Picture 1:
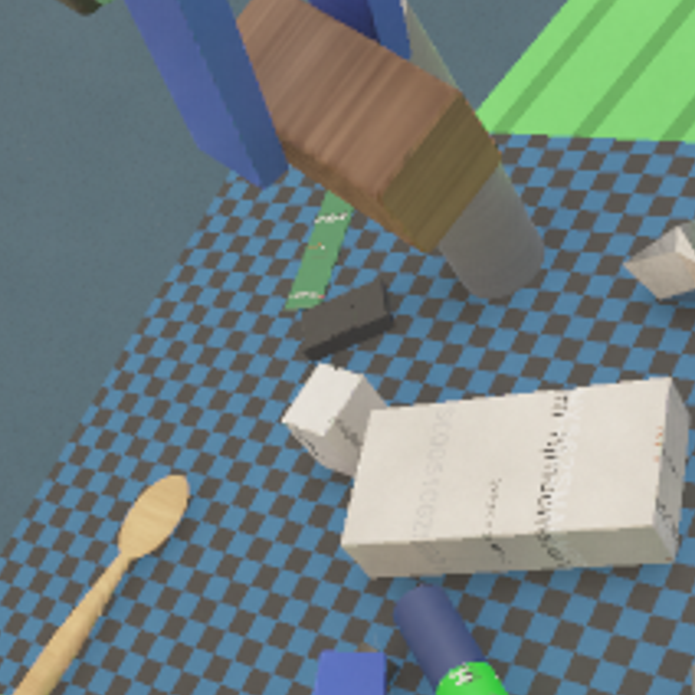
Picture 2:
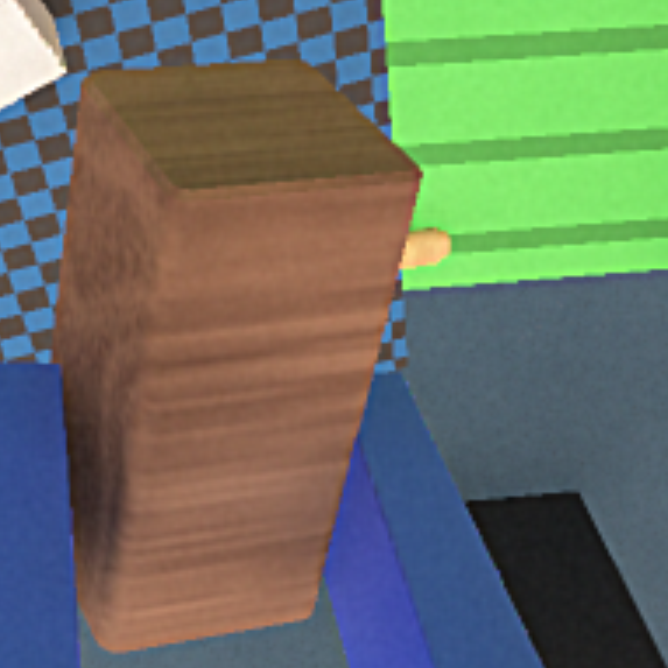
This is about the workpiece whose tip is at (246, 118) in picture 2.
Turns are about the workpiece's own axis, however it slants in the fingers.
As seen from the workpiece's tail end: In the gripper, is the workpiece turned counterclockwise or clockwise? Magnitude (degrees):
16.7° clockwise
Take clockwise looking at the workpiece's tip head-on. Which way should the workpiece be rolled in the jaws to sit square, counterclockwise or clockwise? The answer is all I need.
Clockwise
